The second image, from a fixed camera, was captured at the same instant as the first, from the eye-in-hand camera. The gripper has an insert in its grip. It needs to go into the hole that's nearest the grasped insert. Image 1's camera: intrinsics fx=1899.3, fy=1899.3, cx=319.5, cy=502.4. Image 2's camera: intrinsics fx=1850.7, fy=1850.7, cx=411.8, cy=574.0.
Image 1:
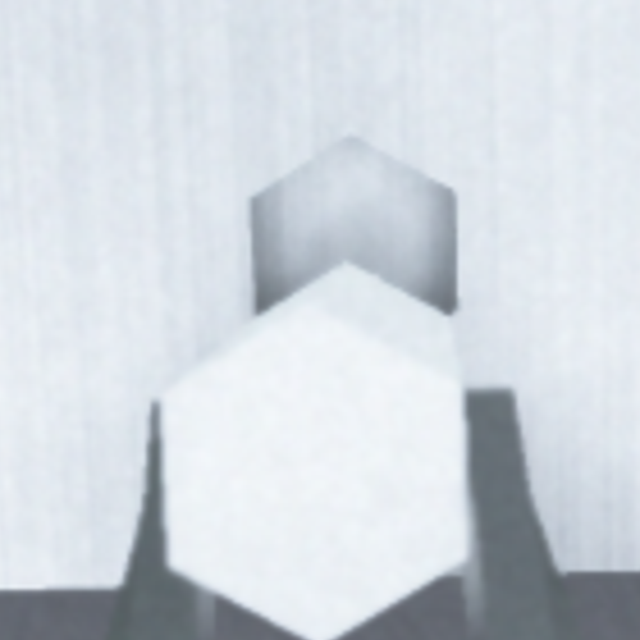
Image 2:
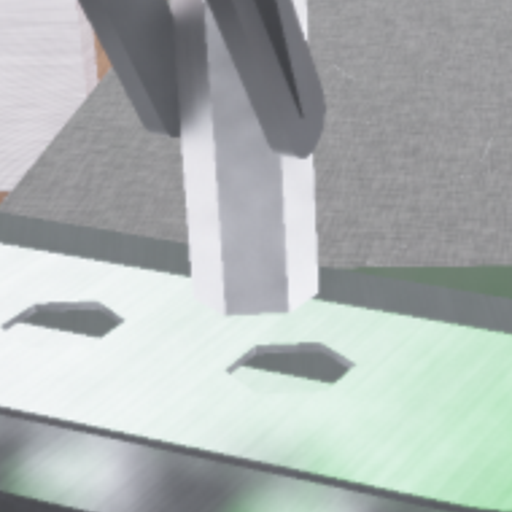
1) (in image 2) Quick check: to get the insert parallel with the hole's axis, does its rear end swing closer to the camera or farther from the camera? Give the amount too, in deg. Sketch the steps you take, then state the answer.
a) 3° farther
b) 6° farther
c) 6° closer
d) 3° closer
If it were straight, the insert would be seen about 67° from end-on
It's seen about 70° from end-on
Its rear end leans 70 - 67 = 3° farther from the camera, so its tip points closer to the camera
=> d
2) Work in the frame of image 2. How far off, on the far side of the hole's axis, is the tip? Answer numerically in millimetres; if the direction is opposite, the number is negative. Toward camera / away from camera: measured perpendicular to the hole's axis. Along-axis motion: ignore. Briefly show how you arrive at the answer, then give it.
Tip at x=256, y=295, hole at x=290, y=367
Gap along the axis ≈ 17.6 mm
Pushed straight in, it lands at x=261, y=388
Its miss has a component of 20.3 px closer to the camera
Scale that way ≈ 2.43 px/mm
Offset = 20.3 / 2.43 = 8.4 mm
=> -8.4
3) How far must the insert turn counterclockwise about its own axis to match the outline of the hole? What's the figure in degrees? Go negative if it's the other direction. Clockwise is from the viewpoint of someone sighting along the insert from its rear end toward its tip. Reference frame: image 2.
0
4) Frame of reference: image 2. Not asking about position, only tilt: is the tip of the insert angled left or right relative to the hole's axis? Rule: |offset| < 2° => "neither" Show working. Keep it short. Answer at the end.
Tip at x=256, y=295
30 mm back along its center line: x=245, y=120
If it were straight, that would be at x=246, y=123
The difference has a component of 0.9 px left
At about 6.17 px/mm, that's 0.9 / 6.17 = 0.1 mm
Its rear end leans asin(0.1 / 30) = 0° that way
=> neither
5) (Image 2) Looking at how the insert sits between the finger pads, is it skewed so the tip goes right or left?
right
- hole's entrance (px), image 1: x=354, y=254
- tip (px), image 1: x=350, y=377
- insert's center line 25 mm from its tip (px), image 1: x=338, y=409
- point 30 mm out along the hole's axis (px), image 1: x=352, y=282
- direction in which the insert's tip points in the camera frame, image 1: [0.05, -0.17, 0.98]
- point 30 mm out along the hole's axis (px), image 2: x=283, y=207
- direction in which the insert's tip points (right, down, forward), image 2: [0.02, 0.88, 0.48]
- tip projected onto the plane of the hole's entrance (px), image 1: x=351, y=352
